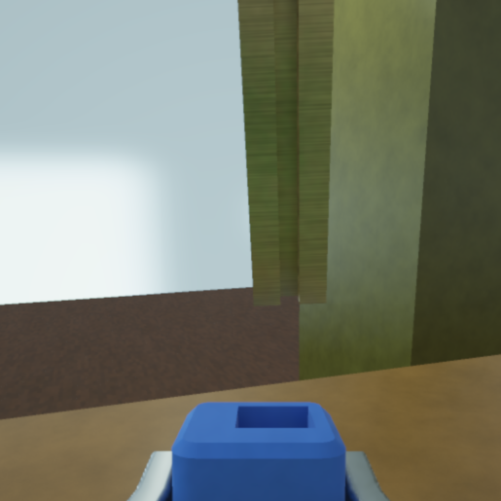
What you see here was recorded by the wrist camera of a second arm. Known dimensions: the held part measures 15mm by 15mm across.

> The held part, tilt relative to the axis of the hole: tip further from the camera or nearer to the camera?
Further

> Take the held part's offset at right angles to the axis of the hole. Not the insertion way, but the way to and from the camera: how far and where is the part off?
5 mm too far from the camera

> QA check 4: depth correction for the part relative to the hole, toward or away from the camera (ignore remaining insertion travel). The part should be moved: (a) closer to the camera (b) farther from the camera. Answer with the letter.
a

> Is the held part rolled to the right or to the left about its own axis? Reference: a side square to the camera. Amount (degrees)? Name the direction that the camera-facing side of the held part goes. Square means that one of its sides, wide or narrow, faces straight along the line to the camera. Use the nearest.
Right, 2.9°

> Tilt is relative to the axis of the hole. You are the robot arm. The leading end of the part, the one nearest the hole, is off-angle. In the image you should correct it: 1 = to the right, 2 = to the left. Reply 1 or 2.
2

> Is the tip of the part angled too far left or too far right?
Too far right
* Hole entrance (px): (274, 416)
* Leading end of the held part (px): (287, 289)
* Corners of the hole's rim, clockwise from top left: (238, 406), (308, 406), (316, 428), (235, 428)
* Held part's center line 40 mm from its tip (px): (284, 85)
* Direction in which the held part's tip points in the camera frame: [0.04, 0.86, 0.51]

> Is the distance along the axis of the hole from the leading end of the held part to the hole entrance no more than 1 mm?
No
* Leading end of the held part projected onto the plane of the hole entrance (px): (286, 410)
